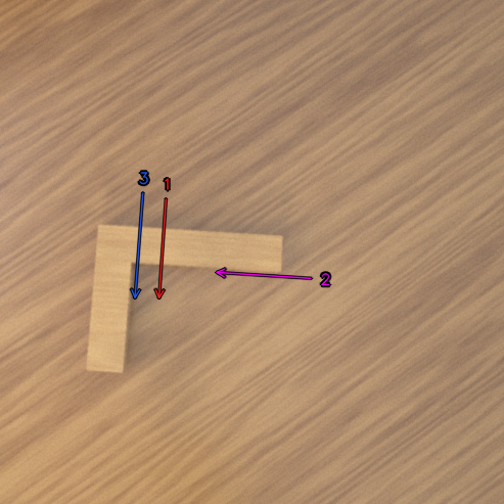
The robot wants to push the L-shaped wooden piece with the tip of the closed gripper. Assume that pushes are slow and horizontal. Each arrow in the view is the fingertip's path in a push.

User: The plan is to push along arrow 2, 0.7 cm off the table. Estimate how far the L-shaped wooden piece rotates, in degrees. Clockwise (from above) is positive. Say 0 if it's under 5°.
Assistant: 0
